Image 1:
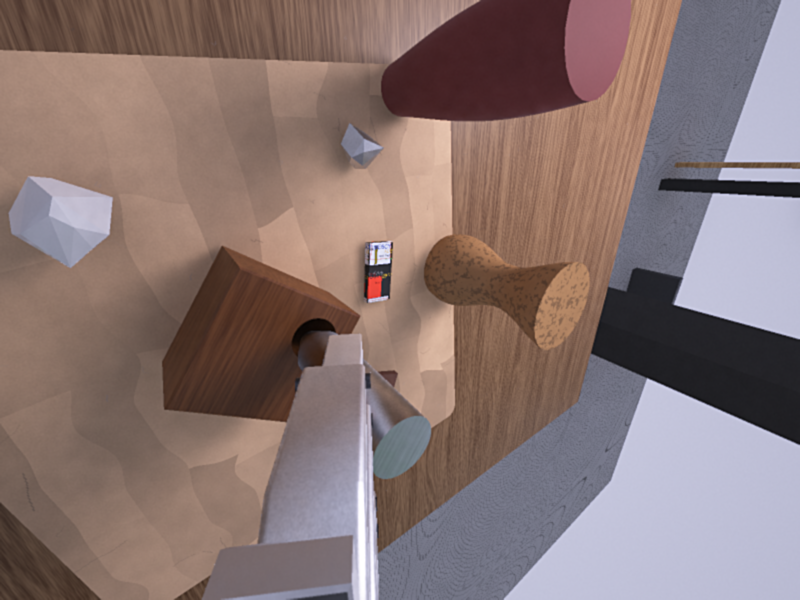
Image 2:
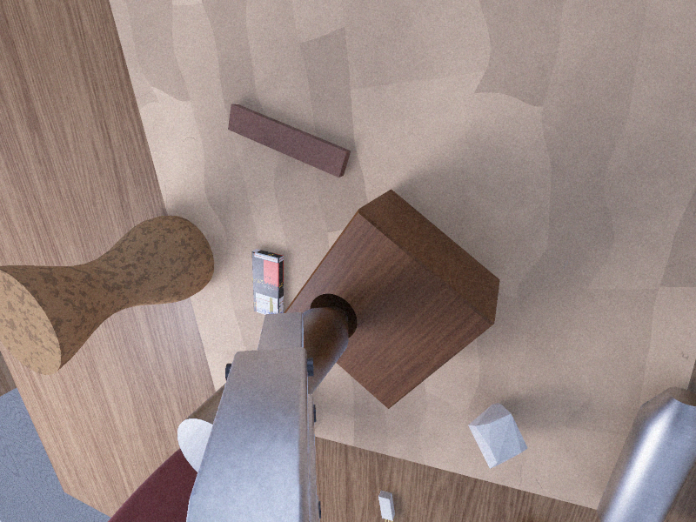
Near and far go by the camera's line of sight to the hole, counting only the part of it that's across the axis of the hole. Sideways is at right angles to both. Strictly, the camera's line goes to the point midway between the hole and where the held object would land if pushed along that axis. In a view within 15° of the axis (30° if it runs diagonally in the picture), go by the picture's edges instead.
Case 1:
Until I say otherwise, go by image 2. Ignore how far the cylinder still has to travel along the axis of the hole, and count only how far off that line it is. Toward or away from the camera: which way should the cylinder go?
Away from the camera

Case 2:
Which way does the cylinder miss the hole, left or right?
right
